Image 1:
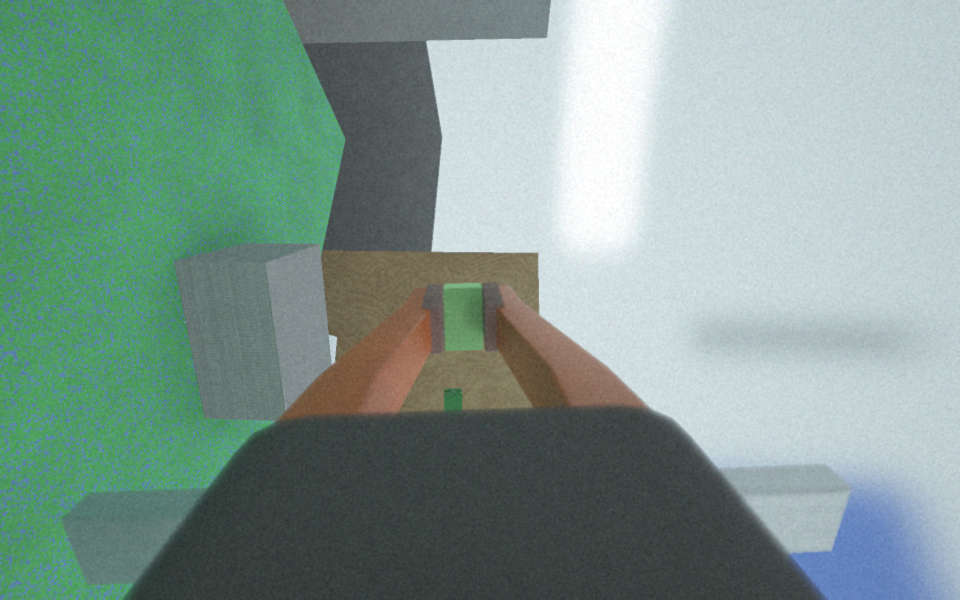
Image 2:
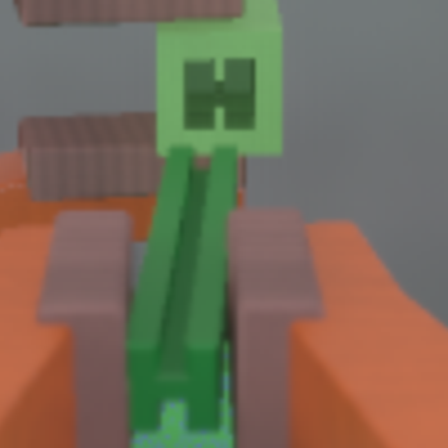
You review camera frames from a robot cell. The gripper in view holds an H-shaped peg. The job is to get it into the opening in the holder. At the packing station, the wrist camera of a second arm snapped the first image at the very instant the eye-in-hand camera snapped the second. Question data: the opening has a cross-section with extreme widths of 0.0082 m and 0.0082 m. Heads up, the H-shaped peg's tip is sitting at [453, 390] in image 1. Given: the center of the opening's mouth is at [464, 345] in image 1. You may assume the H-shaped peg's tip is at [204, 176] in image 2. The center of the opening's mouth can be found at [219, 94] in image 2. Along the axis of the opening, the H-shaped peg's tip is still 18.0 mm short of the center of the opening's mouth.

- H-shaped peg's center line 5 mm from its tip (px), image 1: [453, 402]
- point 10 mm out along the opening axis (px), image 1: [464, 369]
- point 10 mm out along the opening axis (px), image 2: [220, 114]
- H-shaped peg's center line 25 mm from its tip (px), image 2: [193, 246]
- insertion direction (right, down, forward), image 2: [0.00, -0.31, 0.95]
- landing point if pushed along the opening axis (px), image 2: [204, 136]
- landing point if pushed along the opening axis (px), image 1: [451, 347]

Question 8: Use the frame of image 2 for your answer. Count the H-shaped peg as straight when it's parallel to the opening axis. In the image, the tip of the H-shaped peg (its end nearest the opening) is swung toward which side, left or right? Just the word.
right

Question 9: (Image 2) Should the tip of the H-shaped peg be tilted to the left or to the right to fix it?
The tip should be tilted to the left.

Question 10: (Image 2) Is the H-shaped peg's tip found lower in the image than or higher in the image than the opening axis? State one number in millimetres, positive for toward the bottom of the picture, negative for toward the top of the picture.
+4.9

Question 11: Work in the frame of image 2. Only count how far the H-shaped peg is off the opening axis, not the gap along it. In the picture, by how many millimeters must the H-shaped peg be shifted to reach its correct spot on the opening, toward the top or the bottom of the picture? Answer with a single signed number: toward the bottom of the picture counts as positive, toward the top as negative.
-4.9 mm

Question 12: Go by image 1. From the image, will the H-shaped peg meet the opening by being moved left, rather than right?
No
